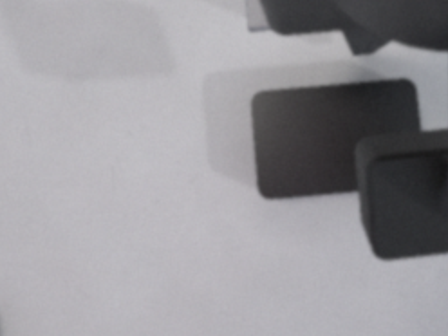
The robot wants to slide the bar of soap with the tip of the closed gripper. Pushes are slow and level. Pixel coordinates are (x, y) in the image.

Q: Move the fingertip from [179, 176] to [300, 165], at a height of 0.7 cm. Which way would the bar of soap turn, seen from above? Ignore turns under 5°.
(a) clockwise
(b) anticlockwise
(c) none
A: b
